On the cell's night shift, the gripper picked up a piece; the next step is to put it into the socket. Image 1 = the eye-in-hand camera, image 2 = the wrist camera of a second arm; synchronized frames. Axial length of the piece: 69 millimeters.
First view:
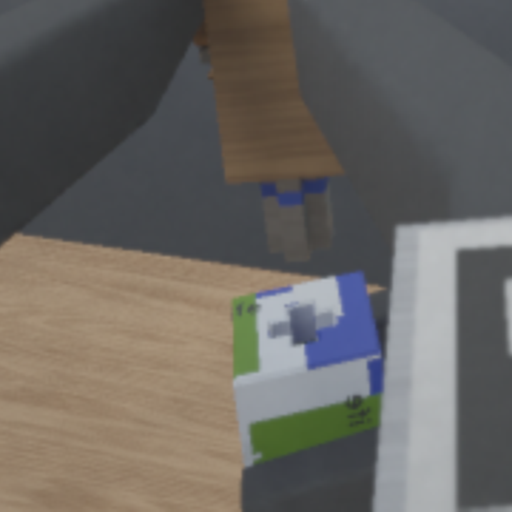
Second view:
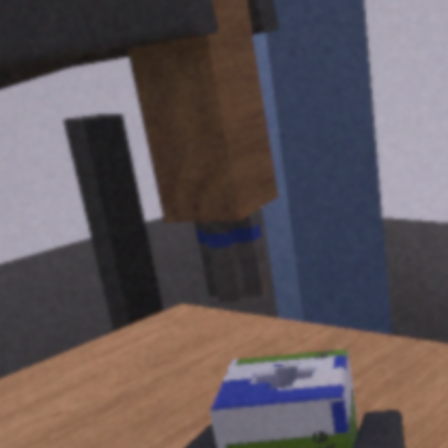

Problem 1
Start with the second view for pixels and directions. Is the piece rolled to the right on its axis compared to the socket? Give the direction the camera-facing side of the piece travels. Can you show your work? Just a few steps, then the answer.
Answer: Across its tip, its midline runs from [213, 294] to [267, 293]
Matched to the socket, that would run from [211, 296] to [268, 291]
So it's rolled about 13° to the left
Final answer: No
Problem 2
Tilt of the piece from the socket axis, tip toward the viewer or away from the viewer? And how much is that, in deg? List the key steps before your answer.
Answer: If it were straight, the piece would be seen about 74° from end-on
It's seen about 74° from end-on
Its tail end leans 74 - 74 = 0°
Final answer: 0°
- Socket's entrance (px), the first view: [302, 322]
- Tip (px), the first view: [302, 244]
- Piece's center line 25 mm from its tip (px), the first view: [275, 17]
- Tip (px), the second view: [240, 293]
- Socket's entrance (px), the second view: [283, 375]
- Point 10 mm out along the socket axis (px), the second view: [270, 296]
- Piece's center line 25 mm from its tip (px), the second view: [196, 59]
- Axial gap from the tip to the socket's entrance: 10.9 mm
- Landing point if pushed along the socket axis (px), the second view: [256, 380]
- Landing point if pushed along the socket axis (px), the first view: [313, 338]
